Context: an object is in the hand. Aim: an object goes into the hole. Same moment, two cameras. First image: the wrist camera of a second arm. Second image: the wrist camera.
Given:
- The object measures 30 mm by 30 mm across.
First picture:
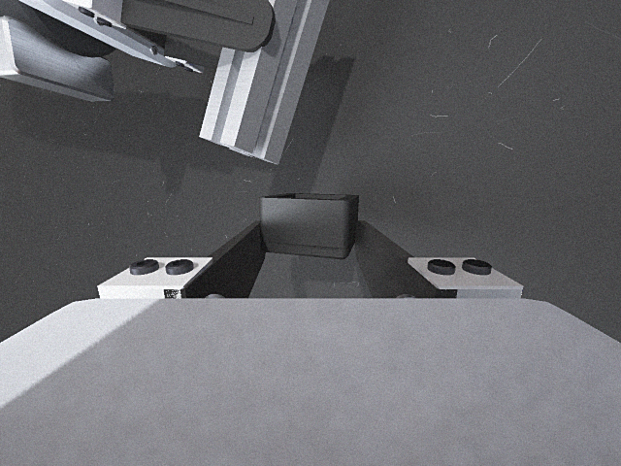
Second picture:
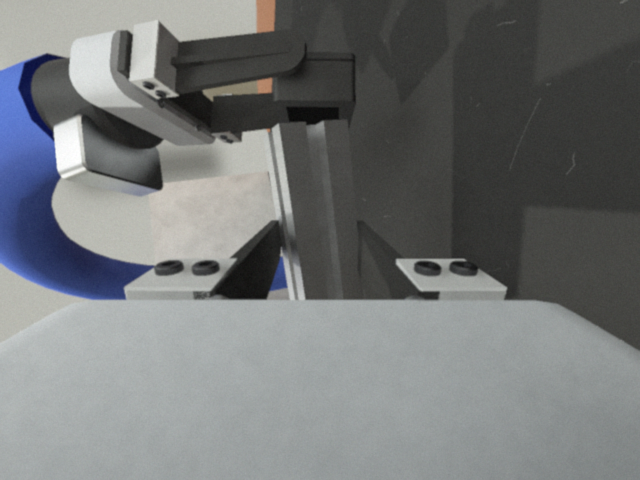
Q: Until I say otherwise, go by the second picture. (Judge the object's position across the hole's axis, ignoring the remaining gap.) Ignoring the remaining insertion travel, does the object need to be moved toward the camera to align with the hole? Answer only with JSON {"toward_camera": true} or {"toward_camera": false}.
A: {"toward_camera": false}

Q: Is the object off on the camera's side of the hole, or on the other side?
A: the camera's side

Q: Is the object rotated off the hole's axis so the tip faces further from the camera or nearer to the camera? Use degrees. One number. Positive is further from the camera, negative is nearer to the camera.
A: -16

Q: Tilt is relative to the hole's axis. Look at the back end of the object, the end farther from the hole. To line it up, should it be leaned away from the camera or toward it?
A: Toward it

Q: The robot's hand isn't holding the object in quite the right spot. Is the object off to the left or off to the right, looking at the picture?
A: It's off to the left.

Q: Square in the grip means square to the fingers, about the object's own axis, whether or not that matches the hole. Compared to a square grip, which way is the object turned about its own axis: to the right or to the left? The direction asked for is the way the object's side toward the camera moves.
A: right

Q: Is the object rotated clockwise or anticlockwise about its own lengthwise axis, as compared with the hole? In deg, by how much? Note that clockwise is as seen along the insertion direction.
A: 22° clockwise
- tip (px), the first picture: (240, 151)
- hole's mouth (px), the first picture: (313, 196)
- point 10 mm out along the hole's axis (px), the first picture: (314, 176)
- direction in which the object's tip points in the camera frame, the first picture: [-0.32, 0.94, 0.15]
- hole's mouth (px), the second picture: (314, 120)
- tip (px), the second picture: (302, 128)
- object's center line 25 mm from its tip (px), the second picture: (309, 184)
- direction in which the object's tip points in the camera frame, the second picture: [-0.12, -0.96, -0.25]
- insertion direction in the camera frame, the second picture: [0.00, -1.00, 0.03]
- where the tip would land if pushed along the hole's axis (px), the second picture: (302, 78)
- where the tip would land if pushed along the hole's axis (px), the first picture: (241, 194)

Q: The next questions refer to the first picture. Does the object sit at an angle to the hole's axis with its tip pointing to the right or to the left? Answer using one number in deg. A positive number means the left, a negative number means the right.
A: 18
